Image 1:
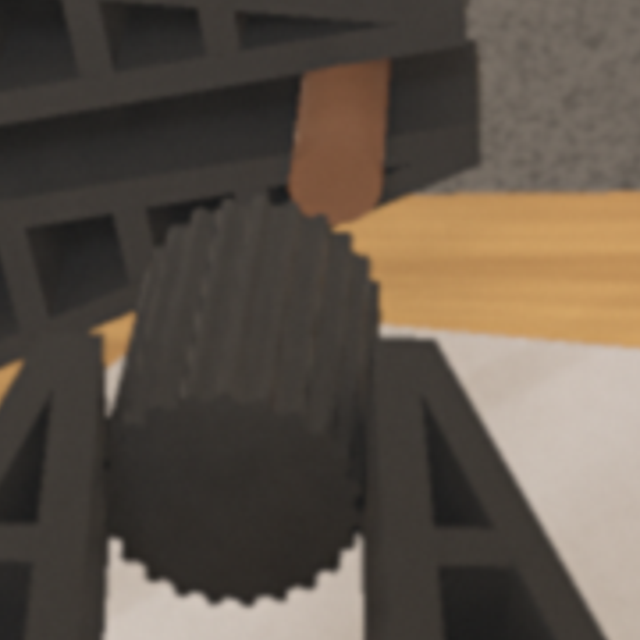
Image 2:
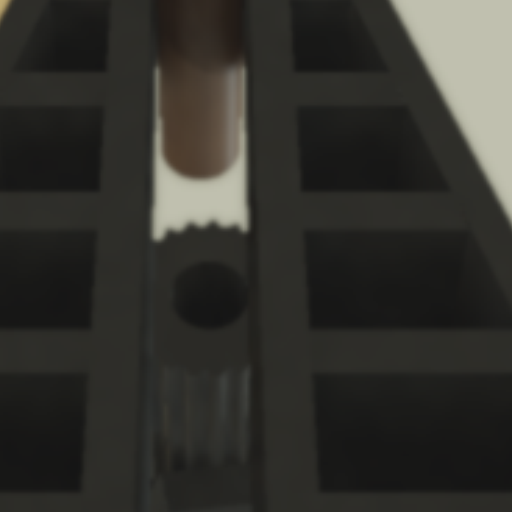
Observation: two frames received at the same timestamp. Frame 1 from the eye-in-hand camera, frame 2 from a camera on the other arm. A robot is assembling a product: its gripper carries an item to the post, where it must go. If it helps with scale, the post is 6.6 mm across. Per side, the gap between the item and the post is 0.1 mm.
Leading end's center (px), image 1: x=262, y=301
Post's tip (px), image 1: x=335, y=185
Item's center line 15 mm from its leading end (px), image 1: x=239, y=434
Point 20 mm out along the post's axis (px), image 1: x=319, y=339
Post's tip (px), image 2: x=200, y=148
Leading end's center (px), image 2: x=209, y=294
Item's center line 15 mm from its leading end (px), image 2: x=209, y=383
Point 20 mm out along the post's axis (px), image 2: x=200, y=280
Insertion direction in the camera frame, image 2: [0.00, -0.70, -0.71]
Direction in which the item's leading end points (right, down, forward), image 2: [0.00, -0.71, -0.71]
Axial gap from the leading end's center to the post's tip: 15.9 mm
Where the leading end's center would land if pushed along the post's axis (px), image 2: x=210, y=188
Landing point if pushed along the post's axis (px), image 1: x=278, y=181
